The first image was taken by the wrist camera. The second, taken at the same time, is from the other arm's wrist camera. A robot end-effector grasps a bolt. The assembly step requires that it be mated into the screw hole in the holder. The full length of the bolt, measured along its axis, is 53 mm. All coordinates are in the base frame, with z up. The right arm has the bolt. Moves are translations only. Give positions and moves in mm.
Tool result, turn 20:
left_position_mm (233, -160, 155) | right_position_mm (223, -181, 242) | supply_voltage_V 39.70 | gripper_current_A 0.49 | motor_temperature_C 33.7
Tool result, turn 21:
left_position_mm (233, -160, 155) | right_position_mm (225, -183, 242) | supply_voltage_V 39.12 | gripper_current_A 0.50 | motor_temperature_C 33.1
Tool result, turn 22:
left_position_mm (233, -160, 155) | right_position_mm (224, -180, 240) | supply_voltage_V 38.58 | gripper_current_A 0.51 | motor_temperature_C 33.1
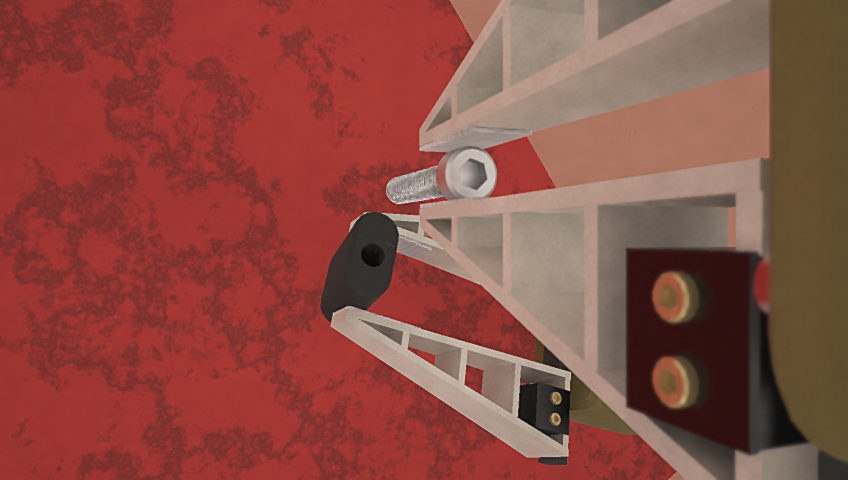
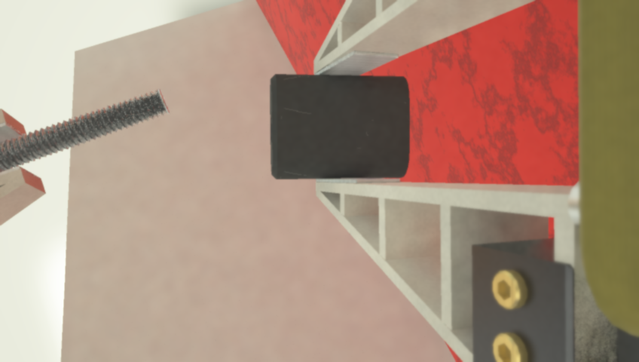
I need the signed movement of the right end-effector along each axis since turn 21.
(-1, 3, -2)
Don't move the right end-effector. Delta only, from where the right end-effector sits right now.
(0, 0, 0)
